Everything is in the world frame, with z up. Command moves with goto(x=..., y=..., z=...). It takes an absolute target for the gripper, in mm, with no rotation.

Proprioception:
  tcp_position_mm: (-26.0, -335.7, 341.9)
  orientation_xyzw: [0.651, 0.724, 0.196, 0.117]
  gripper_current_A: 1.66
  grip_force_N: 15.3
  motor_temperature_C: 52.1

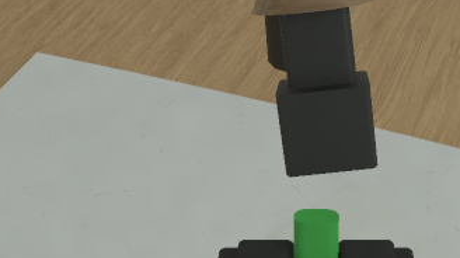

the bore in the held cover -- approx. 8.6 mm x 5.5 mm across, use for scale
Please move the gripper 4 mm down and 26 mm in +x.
goto(x=0.0, y=-335.7, z=337.9)
